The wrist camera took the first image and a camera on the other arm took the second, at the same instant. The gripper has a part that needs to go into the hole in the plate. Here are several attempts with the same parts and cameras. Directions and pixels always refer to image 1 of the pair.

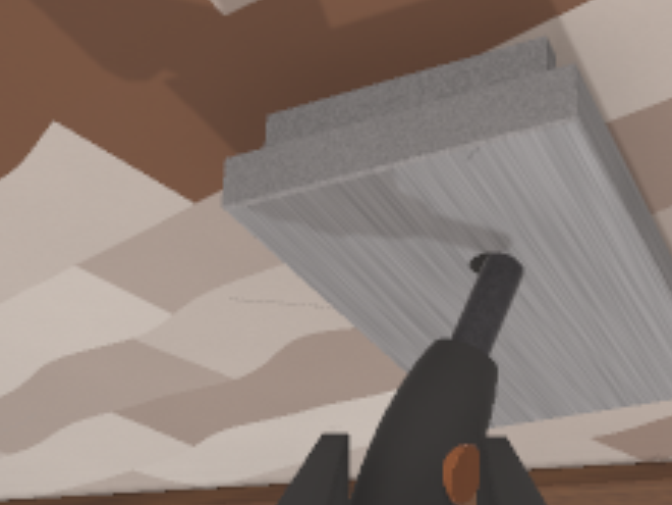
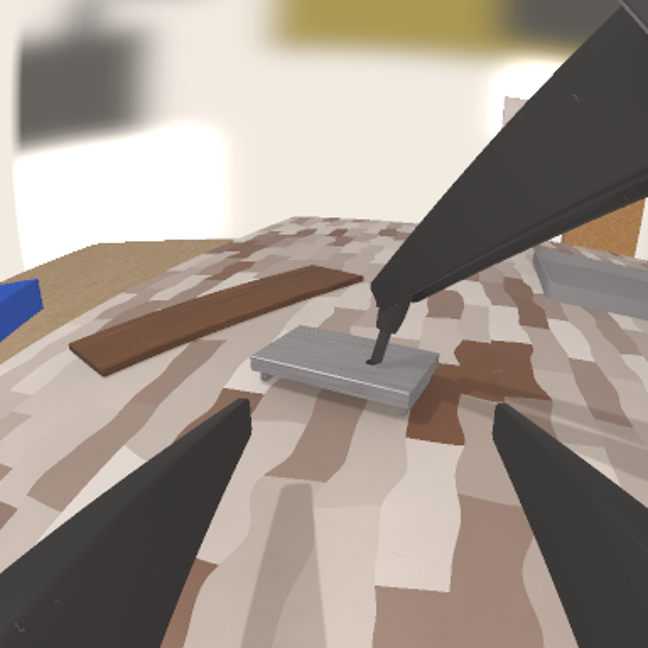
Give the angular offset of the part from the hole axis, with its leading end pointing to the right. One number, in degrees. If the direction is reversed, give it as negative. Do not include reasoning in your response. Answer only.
21
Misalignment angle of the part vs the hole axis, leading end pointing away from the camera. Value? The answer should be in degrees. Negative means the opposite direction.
1
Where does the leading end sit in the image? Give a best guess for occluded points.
(505, 264)

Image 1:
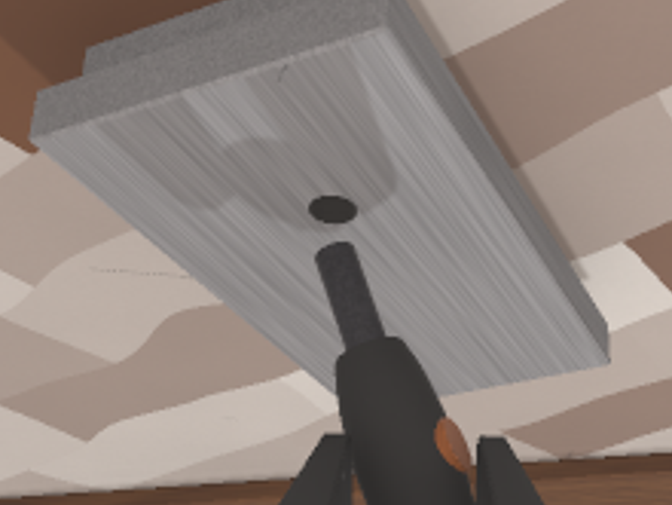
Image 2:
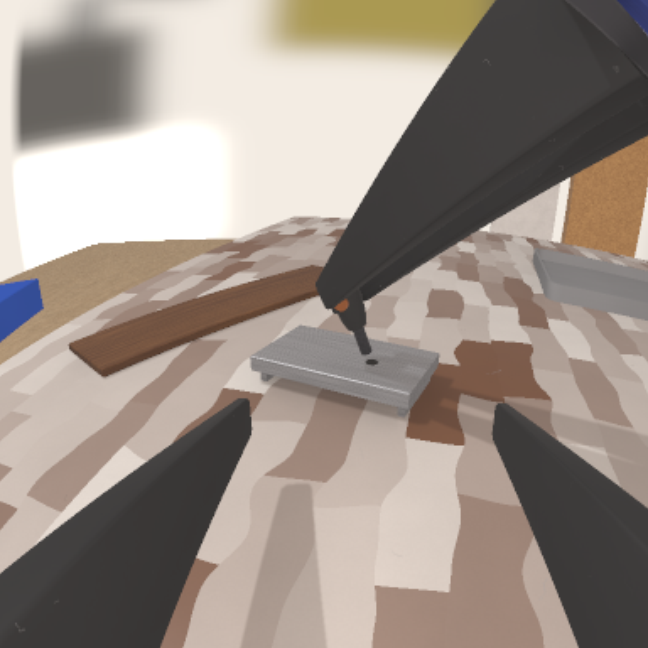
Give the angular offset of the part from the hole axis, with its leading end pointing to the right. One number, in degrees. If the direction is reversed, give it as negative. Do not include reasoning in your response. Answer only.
-20
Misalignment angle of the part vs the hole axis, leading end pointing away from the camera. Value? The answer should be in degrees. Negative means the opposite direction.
-5
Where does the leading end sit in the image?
(334, 252)
